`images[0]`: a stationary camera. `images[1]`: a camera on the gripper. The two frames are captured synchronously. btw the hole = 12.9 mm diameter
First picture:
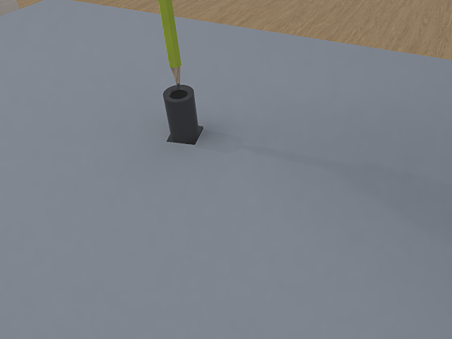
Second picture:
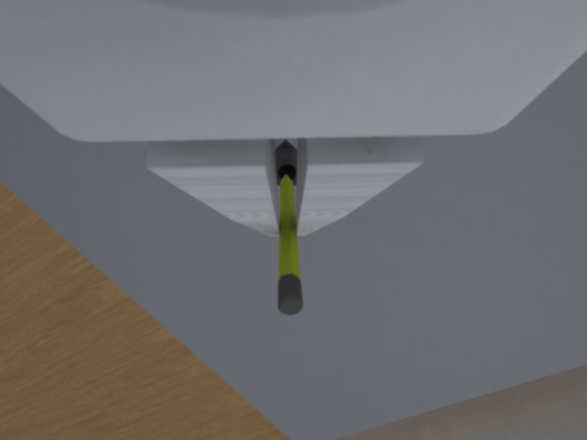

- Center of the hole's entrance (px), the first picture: (178, 93)
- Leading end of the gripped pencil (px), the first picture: (178, 88)
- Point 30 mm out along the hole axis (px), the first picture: (172, 56)
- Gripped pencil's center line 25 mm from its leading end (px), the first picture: (174, 57)
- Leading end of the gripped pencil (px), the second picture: (286, 174)
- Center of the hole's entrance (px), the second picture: (287, 173)
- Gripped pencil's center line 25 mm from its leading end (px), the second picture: (286, 186)
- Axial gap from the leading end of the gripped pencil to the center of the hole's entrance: 4 mm
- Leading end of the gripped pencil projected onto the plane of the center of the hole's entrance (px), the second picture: (286, 172)
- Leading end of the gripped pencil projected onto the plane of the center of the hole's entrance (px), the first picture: (179, 93)
